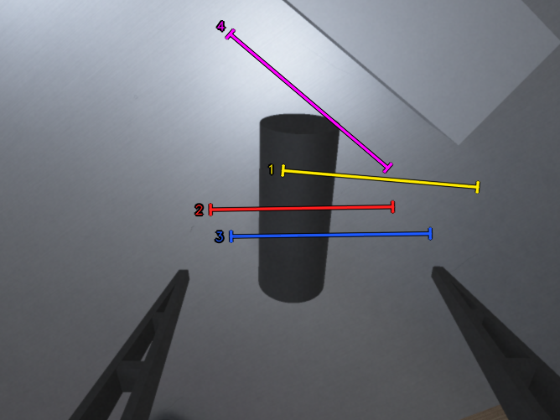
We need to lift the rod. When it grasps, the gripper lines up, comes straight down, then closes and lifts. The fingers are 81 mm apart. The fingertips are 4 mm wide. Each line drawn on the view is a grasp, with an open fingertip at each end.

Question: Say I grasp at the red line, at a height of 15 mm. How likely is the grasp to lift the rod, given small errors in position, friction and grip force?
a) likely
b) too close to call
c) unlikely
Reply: a
